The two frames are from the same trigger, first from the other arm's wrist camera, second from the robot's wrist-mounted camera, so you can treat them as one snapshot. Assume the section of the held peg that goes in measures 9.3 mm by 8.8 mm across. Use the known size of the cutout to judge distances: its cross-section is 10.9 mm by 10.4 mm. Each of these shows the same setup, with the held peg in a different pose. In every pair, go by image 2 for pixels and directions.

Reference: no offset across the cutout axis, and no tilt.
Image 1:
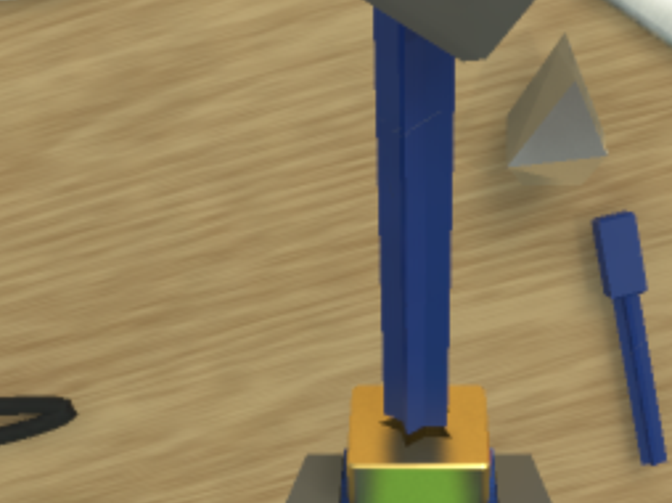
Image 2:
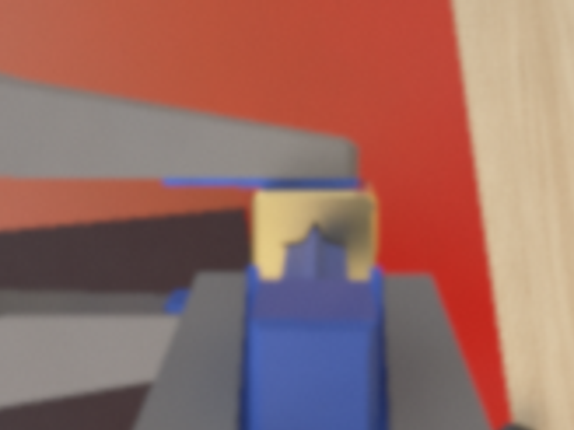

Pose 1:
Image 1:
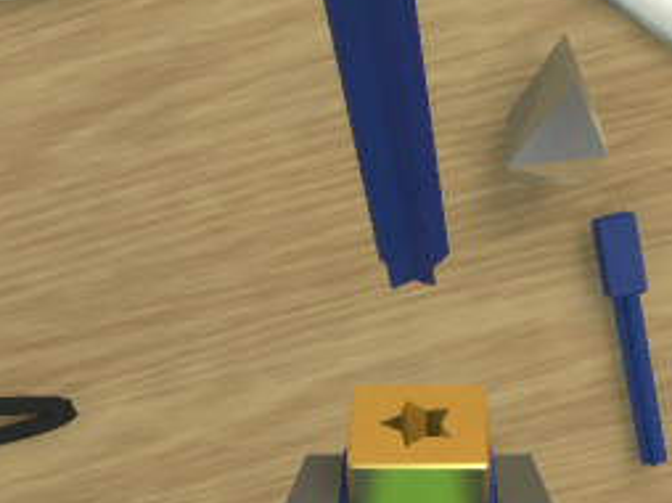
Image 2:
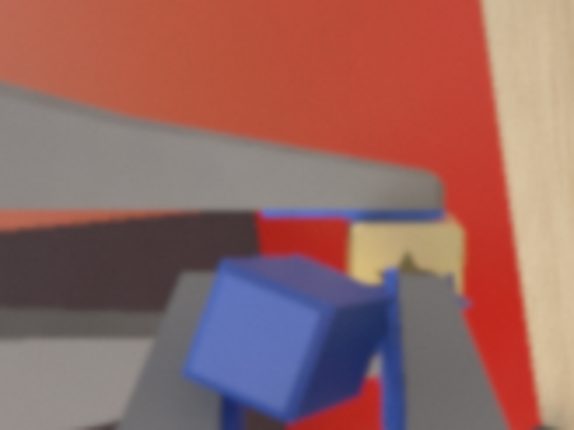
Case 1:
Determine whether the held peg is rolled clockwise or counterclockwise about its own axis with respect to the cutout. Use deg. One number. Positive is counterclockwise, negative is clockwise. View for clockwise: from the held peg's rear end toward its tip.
-20
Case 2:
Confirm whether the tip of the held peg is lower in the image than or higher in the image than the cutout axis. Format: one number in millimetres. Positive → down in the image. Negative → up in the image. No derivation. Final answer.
-0.6
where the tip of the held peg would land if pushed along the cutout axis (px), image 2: (431, 279)

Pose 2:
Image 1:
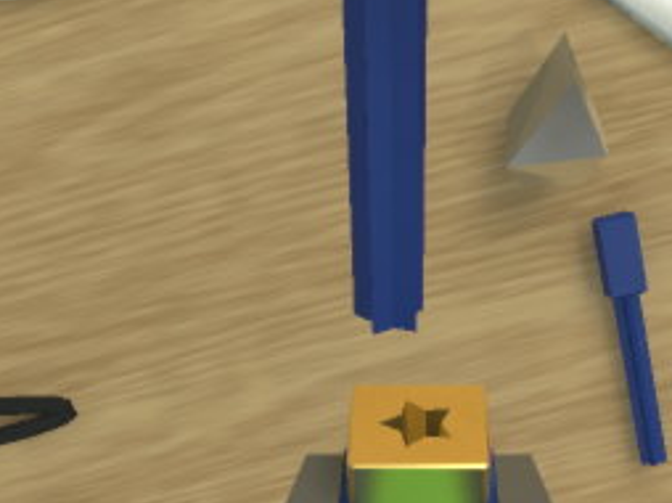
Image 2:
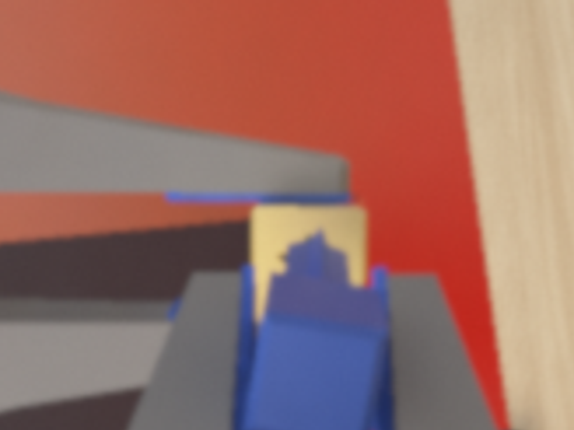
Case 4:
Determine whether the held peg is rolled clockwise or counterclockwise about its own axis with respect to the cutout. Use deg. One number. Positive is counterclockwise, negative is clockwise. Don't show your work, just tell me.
-9
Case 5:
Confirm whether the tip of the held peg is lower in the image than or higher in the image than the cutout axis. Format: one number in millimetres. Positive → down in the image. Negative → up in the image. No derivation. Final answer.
-3.7
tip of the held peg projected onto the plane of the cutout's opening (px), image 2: (316, 243)

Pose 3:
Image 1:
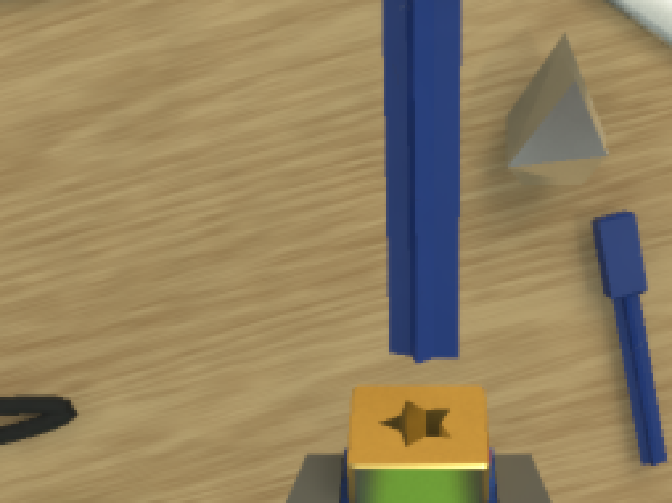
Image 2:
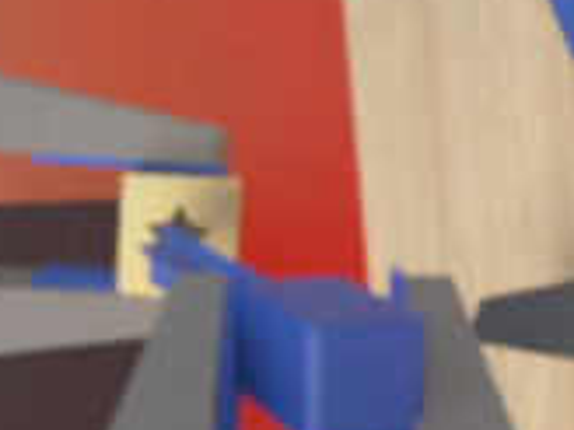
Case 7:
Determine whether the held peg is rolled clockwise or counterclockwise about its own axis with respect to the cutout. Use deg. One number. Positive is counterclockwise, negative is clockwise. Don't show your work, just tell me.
4
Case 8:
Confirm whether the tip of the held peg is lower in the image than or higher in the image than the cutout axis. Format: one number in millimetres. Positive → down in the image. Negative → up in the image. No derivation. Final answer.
0.9
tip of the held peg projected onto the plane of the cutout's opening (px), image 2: (168, 243)

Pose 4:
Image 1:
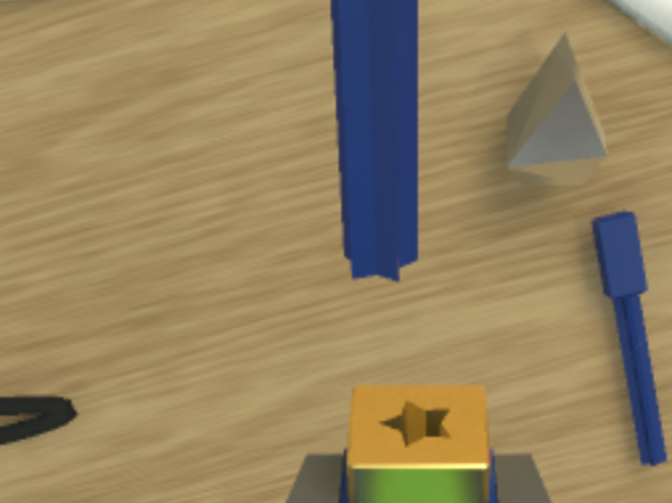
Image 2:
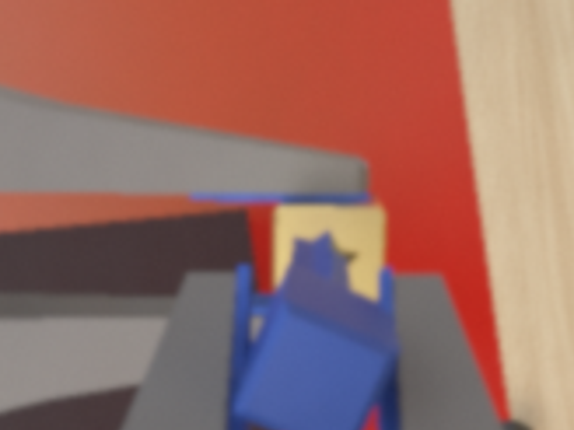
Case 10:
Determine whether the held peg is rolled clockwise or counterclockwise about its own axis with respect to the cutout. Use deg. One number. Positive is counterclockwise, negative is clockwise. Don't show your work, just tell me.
-24
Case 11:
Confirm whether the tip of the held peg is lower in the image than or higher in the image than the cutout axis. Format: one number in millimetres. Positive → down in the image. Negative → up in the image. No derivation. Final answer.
-4.9
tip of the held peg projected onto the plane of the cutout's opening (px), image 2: (316, 235)
